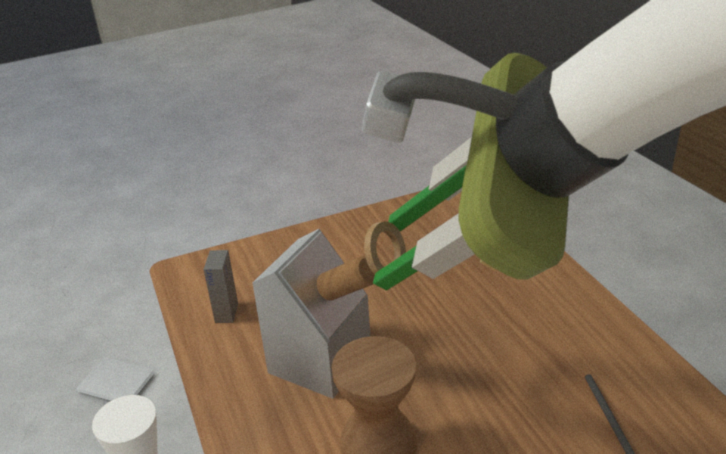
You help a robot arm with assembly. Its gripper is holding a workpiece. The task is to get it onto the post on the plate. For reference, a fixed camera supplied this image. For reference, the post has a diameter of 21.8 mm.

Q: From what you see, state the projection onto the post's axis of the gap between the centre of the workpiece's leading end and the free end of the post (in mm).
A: 15.2
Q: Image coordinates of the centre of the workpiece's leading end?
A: x=382, y=251
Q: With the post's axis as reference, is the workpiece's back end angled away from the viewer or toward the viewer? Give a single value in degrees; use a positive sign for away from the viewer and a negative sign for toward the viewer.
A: +4
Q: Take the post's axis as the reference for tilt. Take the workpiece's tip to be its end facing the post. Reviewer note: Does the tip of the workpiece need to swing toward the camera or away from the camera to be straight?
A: The tip needs to swing 4° away from the camera.
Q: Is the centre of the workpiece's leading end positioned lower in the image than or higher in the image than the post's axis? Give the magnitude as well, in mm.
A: 8.3 mm higher
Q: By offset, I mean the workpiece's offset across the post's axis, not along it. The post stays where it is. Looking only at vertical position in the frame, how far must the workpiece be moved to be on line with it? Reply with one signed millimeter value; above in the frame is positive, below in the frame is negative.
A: -8.3 mm
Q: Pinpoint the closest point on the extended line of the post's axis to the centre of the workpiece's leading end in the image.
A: x=382, y=263
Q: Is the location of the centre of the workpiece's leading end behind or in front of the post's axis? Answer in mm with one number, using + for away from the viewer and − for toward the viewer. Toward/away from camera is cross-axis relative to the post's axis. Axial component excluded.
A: +5.0
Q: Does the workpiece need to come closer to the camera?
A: Yes.
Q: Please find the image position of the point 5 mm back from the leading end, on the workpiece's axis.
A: x=388, y=250
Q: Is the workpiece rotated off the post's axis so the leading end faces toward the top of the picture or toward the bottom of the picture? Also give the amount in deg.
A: 11° up
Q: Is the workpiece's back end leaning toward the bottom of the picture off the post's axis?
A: yes
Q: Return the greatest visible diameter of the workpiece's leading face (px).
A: 57
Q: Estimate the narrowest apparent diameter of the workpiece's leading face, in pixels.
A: 35
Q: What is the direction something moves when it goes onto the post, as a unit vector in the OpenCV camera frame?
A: [-0.66, 0.31, 0.68]
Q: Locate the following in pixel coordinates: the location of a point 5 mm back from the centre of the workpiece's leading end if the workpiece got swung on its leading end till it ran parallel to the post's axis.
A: x=387, y=248
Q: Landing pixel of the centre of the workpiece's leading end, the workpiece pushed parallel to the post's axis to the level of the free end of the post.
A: x=368, y=257
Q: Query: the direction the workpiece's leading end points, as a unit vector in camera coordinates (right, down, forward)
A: [-0.77, 0.15, 0.62]
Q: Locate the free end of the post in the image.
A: x=368, y=269
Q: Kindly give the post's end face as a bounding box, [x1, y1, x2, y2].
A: [358, 257, 377, 282]
